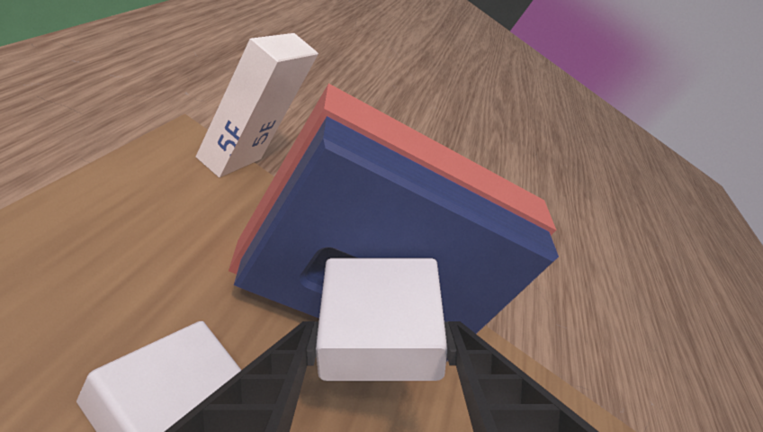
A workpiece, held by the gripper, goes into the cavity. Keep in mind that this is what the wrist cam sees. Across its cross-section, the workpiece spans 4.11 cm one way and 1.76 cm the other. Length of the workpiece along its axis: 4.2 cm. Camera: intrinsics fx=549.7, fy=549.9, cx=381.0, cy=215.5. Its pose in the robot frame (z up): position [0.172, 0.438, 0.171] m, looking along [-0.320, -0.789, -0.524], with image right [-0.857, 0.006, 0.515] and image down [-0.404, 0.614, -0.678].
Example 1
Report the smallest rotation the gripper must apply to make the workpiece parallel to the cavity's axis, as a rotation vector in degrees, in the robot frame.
[0, 0, 1]

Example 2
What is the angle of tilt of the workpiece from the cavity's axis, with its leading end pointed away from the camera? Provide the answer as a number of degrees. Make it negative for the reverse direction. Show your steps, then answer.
Leading end at (381, 274)
30 mm back along its center line: (381, 336)
If it were straight, that would be at (382, 337)
The difference has a component of 0.7 px toward the camera
At about 1.95 px/mm, that's 0.7 / 1.95 = 0.4 mm
Its back end leans asin(0.4 / 30) = 1° that way, so its leading end points away from the camera
=> +1

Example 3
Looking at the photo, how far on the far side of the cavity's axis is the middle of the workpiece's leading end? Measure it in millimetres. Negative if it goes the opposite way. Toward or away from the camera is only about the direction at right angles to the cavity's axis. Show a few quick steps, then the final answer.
Leading end at (381, 274), cavity at (362, 286)
Gap along the axis ≈ 2.0 mm
Pushed straight in, it lands at (381, 271)
Its miss has a component of 15.3 px toward the camera
Scale that way ≈ 1.86 px/mm
Offset = 15.3 / 1.86 = 8.2 mm
=> -8.2

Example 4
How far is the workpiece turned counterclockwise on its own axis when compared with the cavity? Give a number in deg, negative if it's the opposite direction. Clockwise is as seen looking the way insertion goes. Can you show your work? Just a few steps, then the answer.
Across its leading end, its midline runs from (329, 274) to (433, 274)
Matched to the cavity, that would run from (335, 254) to (425, 294)
So it's rolled about 31° counterclockwise
=> +31

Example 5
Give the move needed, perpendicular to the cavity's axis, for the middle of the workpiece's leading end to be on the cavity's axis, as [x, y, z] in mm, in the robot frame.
[2.1, 0.0, -10.7]

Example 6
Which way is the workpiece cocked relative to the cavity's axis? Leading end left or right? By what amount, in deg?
0°

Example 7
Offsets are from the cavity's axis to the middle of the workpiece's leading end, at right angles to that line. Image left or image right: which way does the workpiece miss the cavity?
Image right

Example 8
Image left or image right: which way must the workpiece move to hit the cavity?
Image left

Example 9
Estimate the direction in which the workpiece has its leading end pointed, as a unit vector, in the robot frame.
[-0.01, -1.00, -0.01]

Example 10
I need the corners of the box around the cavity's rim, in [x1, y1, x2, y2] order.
[301, 248, 423, 320]

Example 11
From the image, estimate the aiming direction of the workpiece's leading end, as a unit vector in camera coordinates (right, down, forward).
[0.00, -0.60, 0.80]

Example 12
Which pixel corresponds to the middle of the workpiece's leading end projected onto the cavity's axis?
(362, 289)
